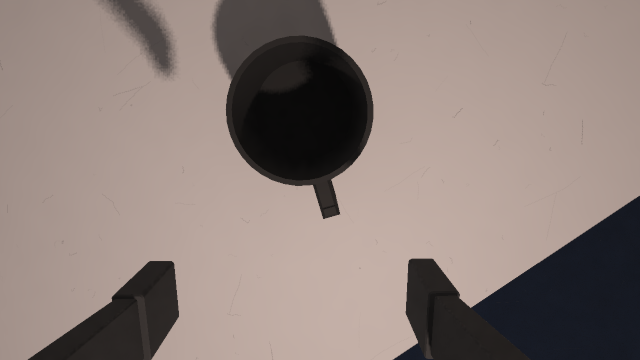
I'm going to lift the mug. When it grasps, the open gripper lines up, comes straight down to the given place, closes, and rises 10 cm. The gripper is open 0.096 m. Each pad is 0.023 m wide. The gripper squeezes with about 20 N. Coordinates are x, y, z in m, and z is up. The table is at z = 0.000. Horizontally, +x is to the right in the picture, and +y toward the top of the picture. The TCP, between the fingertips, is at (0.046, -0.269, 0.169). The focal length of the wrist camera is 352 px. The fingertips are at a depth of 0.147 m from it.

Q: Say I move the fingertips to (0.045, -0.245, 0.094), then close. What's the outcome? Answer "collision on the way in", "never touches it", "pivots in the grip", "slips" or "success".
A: never touches it

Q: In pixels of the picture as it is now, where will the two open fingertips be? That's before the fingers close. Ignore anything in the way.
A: (218, 191) and (375, 190)

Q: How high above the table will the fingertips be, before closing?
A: 0.094 m

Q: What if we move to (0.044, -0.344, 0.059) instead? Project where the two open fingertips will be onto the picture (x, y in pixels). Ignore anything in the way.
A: (236, 306) and (362, 305)

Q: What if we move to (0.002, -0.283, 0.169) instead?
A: (75, 320) and (302, 317)

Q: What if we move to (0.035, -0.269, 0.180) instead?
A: (135, 305) and (385, 302)

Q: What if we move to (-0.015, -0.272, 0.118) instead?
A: (101, 248) and (274, 247)

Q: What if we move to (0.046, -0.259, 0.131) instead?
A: (203, 234) and (389, 233)

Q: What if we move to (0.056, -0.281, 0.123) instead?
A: (228, 266) and (401, 264)

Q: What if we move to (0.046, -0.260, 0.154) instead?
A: (187, 254) and (399, 253)
